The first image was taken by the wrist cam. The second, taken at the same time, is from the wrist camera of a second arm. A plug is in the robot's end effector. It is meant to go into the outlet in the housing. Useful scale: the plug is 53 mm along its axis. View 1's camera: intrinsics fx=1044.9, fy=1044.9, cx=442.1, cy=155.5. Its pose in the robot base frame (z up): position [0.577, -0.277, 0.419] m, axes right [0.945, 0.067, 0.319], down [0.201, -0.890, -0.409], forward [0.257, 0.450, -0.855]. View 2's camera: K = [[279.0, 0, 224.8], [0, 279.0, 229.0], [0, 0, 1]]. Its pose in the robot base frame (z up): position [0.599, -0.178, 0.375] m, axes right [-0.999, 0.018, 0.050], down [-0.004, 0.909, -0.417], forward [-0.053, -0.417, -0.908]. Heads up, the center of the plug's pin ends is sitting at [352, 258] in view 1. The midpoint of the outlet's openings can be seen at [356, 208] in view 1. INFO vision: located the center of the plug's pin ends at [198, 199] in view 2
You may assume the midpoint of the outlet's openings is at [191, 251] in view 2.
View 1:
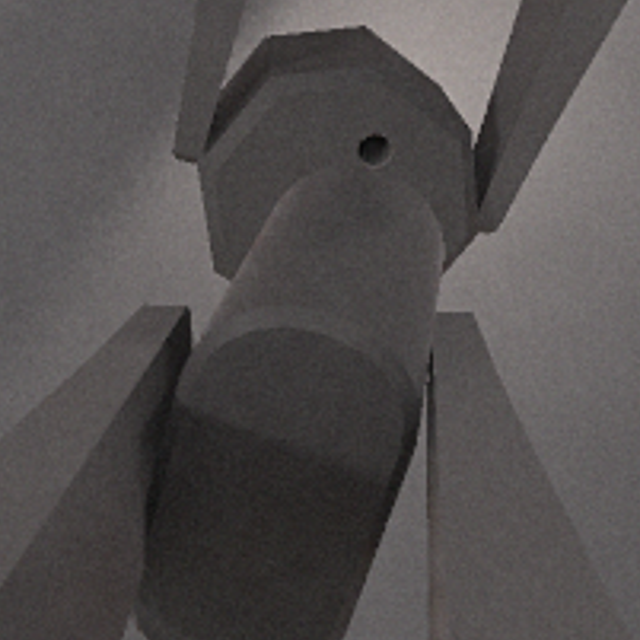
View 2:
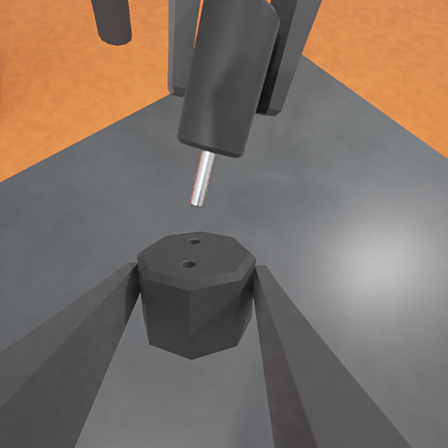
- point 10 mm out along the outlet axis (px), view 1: [363, 234]
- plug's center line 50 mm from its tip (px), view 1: [271, 496]
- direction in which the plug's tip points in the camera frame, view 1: [0.06, -0.32, 0.95]
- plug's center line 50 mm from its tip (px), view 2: [237, 35]
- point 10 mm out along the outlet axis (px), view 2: [191, 226]
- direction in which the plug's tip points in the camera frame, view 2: [-0.25, 0.92, 0.29]
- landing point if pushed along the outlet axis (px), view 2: [199, 251]
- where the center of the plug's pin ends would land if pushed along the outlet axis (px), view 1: [338, 203]

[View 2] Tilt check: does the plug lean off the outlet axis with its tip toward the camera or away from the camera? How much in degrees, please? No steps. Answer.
toward, 3°

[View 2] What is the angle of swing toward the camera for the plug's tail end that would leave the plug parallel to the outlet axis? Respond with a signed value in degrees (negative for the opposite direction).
3

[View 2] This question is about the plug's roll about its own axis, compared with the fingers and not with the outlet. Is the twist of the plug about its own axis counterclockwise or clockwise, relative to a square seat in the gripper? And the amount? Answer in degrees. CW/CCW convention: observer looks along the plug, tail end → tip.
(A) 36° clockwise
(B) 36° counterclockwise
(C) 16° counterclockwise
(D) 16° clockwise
D

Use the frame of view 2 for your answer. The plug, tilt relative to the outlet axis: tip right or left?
left

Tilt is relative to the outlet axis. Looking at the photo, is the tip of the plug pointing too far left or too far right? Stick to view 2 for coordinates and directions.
It's pointing too far left.
